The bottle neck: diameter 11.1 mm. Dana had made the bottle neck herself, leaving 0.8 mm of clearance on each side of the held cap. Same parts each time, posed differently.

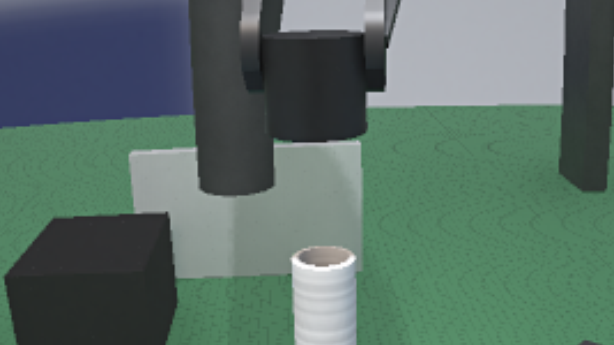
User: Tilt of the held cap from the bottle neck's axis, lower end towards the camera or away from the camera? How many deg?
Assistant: 0°
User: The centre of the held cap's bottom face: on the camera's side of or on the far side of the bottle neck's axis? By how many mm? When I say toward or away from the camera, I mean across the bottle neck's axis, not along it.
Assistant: 0 mm
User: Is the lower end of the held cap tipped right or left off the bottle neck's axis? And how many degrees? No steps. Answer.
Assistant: 0°
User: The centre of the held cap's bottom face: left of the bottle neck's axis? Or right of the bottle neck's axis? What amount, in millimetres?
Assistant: left, 1 mm
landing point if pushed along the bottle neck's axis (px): (320, 257)

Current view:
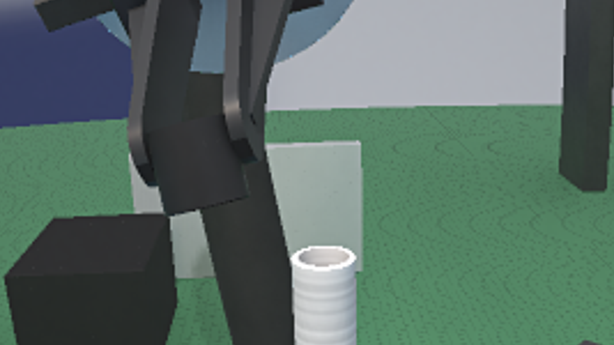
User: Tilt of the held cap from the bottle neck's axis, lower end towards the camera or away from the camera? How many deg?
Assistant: towards, 15°
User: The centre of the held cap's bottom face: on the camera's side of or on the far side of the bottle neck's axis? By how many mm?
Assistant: far side, 16 mm
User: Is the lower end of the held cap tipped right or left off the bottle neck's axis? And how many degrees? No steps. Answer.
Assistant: right, 10°
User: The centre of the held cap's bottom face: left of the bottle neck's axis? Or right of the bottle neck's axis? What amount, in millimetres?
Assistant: left, 20 mm
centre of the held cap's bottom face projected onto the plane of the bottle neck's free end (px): (209, 232)

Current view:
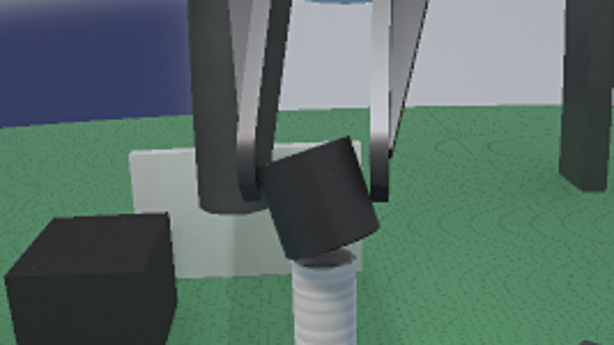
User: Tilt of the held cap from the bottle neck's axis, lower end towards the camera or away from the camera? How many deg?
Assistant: towards, 12°
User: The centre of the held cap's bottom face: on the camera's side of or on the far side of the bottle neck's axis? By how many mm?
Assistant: camera's side, 3 mm
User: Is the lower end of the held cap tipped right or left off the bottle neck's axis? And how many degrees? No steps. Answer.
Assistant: right, 17°
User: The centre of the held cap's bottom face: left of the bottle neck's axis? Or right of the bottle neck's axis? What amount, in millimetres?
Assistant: right, 2 mm
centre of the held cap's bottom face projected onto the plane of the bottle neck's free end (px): (333, 263)

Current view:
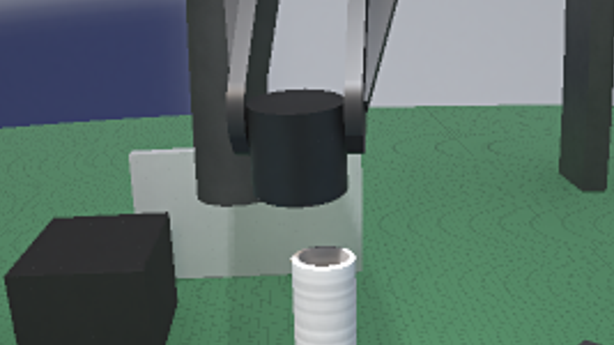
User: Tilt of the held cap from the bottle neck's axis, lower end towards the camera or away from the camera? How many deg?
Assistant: away, 5°
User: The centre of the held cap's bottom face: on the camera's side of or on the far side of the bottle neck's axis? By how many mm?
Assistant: far side, 5 mm
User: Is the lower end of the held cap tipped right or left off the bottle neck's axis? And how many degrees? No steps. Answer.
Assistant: right, 1°
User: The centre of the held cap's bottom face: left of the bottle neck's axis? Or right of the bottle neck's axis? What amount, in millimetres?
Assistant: left, 4 mm
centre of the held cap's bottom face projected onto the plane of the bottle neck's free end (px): (302, 246)

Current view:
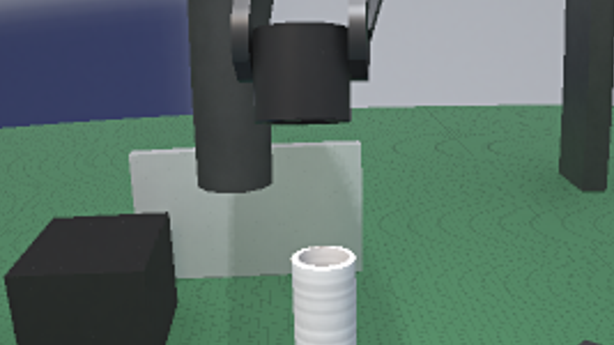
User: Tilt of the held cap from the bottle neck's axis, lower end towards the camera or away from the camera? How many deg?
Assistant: towards, 14°
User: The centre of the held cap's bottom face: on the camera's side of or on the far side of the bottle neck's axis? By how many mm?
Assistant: far side, 5 mm
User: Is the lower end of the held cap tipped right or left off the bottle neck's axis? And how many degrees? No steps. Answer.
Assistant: left, 1°
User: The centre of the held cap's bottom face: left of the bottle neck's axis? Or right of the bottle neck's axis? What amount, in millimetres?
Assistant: left, 3 mm
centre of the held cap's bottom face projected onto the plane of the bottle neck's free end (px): (306, 246)
